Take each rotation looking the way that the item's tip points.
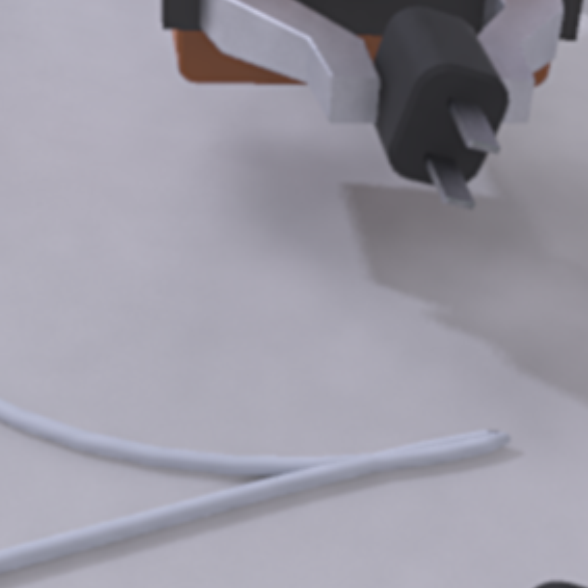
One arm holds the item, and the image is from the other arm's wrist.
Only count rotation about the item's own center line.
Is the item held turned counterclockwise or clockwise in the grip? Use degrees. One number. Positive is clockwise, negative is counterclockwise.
-16
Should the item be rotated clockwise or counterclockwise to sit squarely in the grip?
Clockwise
